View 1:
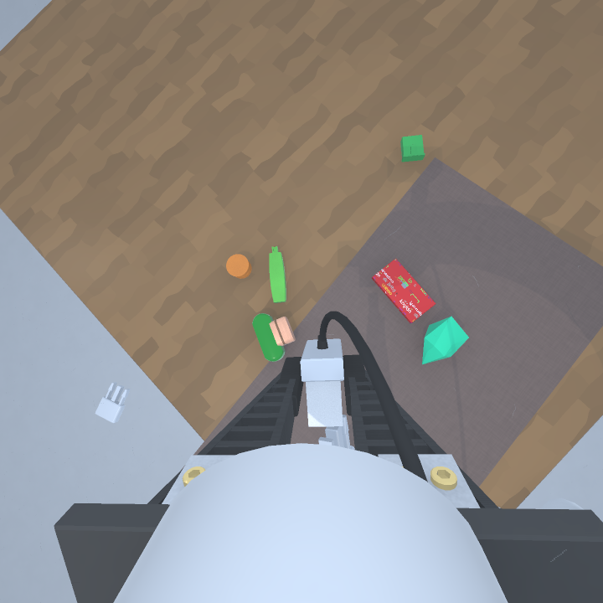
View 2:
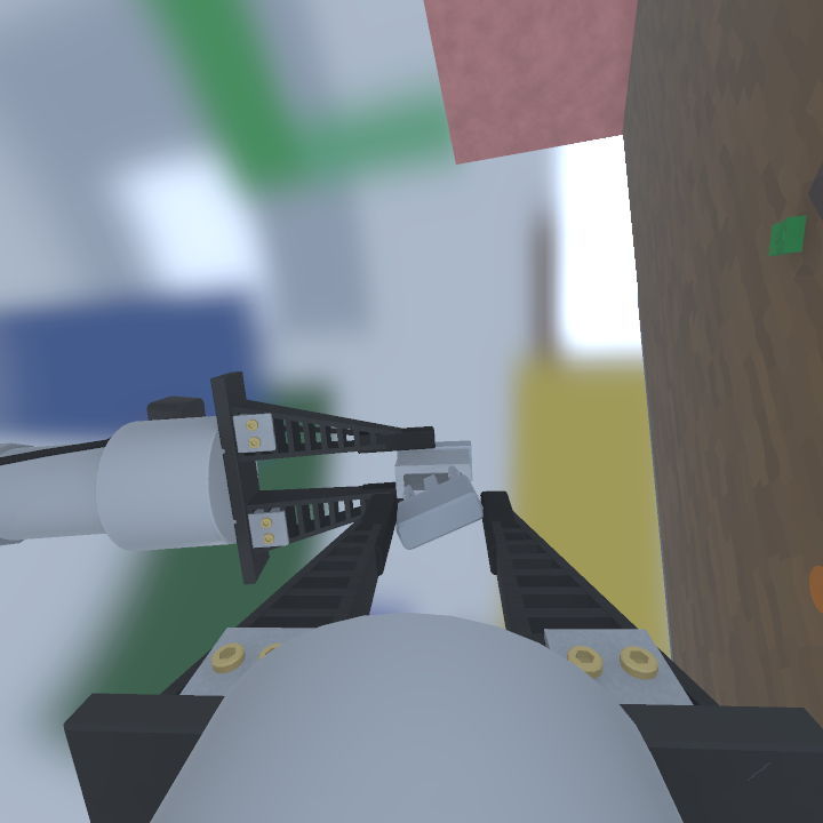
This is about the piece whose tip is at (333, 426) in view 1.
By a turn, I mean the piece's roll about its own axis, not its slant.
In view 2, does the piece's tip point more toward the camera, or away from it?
away

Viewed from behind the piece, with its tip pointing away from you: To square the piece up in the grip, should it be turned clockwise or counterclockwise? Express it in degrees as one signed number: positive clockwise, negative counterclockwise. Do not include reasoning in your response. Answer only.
+21
